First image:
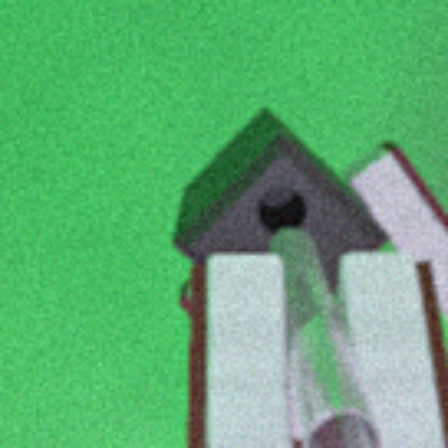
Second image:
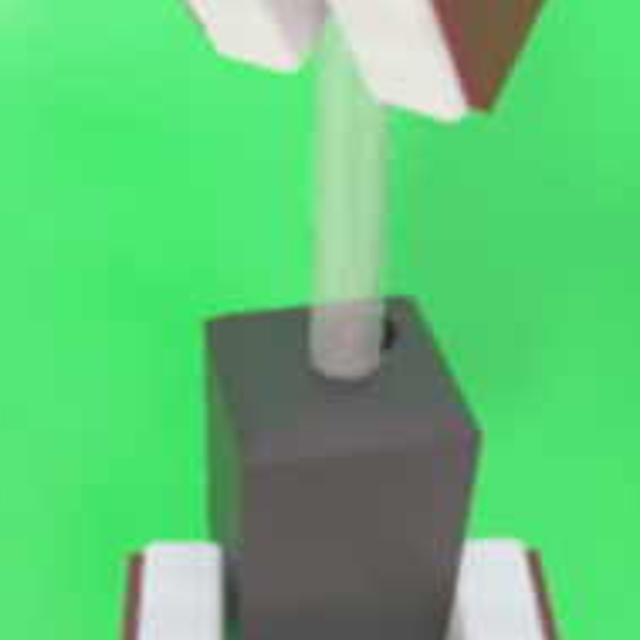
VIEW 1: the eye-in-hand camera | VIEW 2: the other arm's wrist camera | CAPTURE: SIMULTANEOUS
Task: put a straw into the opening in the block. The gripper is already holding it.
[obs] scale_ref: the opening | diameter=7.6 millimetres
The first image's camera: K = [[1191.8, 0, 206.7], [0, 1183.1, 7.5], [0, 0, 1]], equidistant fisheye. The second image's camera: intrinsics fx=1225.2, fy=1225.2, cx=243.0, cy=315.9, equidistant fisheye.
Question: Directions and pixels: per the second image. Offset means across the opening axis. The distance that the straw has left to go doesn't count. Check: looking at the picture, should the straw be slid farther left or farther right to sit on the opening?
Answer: Farther right
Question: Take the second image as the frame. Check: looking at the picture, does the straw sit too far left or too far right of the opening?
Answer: Too far left
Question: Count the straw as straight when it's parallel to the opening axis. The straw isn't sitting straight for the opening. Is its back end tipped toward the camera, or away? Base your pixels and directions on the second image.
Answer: Toward
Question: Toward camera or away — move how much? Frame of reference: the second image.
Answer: 6 mm away from the camera.
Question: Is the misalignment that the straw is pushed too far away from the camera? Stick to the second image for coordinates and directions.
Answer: No
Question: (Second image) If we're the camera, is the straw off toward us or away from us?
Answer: toward us
